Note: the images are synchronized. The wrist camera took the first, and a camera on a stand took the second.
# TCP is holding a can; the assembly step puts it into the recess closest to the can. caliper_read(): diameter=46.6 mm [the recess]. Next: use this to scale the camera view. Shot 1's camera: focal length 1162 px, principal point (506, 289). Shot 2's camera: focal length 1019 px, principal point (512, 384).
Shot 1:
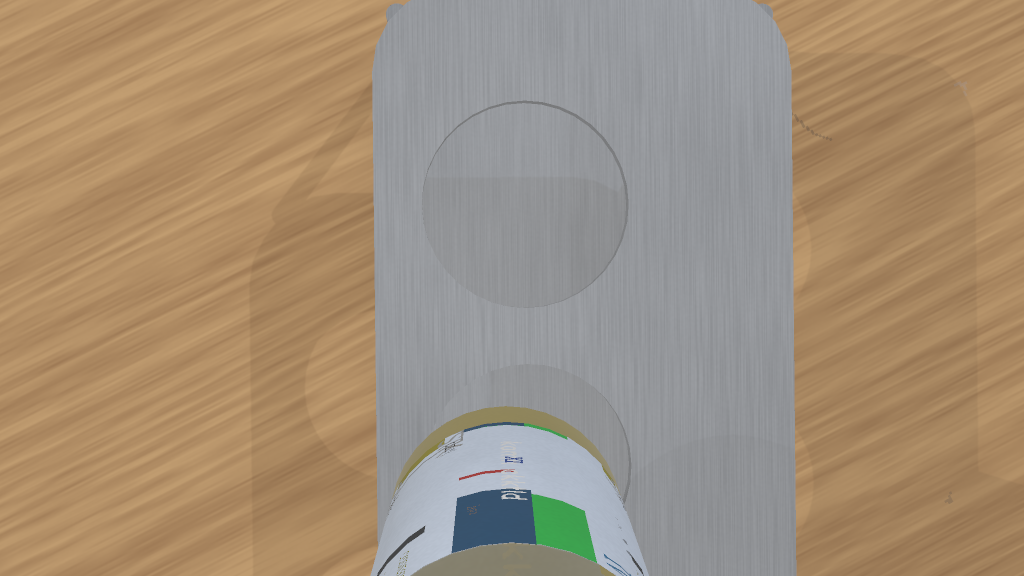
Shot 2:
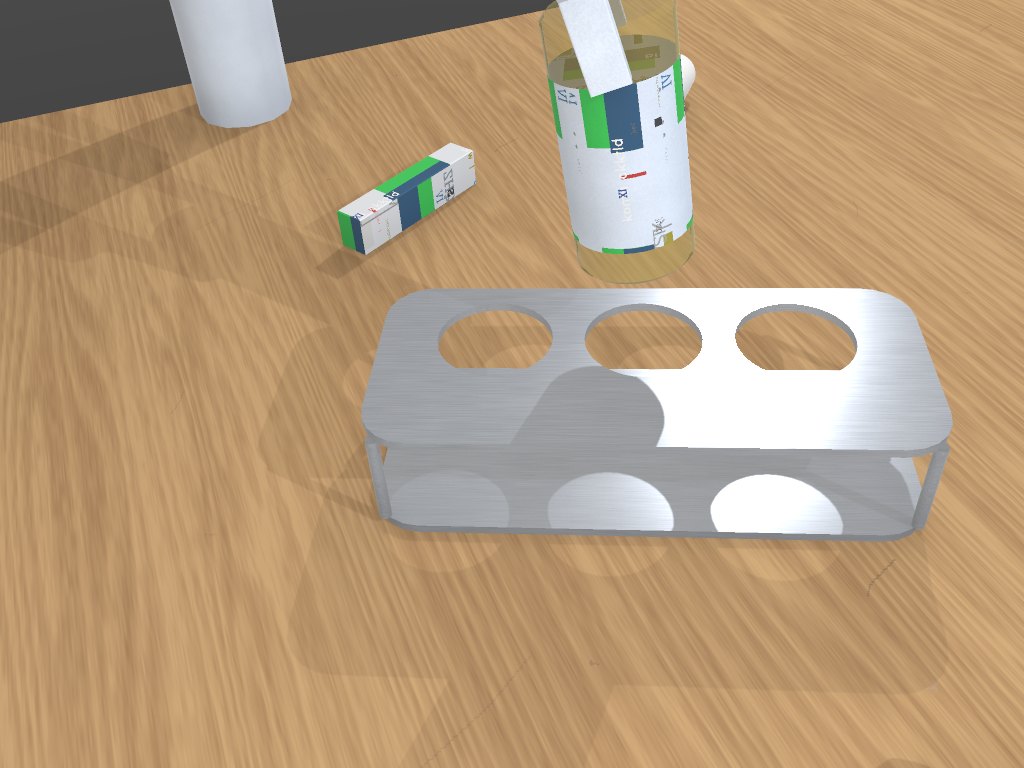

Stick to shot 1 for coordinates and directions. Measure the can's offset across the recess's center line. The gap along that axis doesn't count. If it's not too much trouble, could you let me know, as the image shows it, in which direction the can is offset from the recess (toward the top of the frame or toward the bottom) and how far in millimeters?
Toward the bottom of the frame, 3.8 mm

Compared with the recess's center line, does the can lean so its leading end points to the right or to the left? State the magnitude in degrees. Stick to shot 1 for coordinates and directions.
Right, 2°

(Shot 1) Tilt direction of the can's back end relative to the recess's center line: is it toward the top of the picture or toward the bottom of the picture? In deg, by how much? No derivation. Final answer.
Down, 8°
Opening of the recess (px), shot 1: (528, 467)
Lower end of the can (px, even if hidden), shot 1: (506, 515)
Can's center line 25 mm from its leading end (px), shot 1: (507, 563)
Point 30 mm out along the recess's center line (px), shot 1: (538, 491)
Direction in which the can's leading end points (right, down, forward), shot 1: [-0.01, -0.14, 0.99]
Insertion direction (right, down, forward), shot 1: [-0.05, 0.00, 1.00]
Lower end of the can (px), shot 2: (636, 254)
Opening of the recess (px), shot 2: (643, 338)
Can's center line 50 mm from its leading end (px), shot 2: (621, 132)
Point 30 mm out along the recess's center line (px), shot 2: (645, 276)
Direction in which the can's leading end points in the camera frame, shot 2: [0.18, 0.77, 0.61]
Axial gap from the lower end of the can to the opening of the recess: 35.6 mm
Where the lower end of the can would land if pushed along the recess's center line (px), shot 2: (633, 328)
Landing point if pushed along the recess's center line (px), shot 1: (498, 484)
